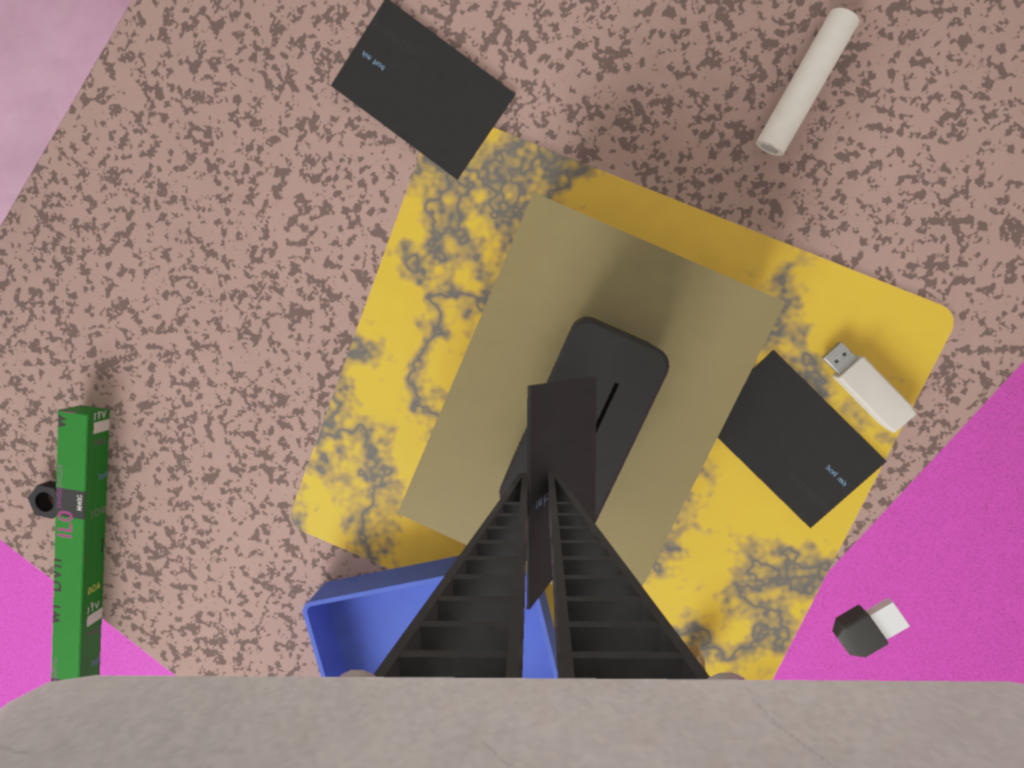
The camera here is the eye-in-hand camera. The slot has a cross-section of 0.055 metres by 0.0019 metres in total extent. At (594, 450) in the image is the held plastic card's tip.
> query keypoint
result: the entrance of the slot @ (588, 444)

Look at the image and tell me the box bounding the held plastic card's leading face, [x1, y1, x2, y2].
[592, 380, 596, 520]

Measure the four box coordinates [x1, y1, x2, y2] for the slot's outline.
[558, 383, 618, 503]

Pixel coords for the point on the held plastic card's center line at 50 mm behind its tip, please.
(563, 473)

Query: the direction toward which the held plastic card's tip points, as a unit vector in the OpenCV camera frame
[0.31, -0.04, 0.95]

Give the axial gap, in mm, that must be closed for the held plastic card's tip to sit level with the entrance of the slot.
Hard to tell when looking along the axis: roughly 21 to 49 mm. A side view would settle it.

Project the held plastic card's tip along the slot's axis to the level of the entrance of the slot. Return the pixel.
(593, 435)

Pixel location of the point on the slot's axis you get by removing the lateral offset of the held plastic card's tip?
(589, 460)

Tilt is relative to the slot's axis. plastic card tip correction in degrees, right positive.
-12

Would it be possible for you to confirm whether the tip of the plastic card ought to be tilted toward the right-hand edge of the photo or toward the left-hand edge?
It ought to be tilted toward the left-hand edge.

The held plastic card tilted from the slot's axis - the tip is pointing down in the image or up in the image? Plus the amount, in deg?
down, 5°

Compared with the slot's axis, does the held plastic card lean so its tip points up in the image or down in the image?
down

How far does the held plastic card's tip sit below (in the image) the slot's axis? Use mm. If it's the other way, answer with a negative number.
-3.7

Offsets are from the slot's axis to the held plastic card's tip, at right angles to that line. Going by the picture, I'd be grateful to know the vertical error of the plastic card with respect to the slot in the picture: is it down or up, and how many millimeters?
Up, 3.7 mm

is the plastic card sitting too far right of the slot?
yes

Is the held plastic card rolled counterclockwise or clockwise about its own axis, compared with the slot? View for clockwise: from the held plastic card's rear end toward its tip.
counterclockwise

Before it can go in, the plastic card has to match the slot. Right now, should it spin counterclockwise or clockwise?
clockwise
